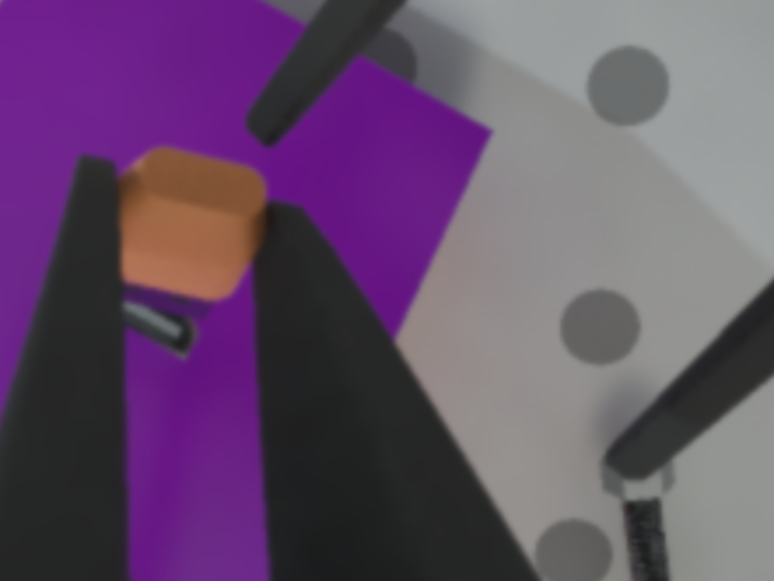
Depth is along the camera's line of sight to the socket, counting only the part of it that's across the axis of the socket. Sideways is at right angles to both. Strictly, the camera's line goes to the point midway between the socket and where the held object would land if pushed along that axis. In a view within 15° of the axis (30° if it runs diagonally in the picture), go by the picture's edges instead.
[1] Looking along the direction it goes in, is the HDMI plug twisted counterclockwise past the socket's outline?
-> Yes.
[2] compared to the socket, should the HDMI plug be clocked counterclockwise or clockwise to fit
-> clockwise
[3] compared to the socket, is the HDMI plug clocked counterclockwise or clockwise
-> counterclockwise
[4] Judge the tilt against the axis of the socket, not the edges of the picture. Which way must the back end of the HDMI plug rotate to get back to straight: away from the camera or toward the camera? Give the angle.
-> Toward the camera, 5°
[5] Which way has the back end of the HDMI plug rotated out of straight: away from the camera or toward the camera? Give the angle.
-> Away from the camera, 5°
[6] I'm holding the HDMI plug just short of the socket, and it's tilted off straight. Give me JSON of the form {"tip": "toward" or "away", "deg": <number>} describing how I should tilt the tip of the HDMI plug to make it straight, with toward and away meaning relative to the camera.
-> {"tip": "away", "deg": 5}
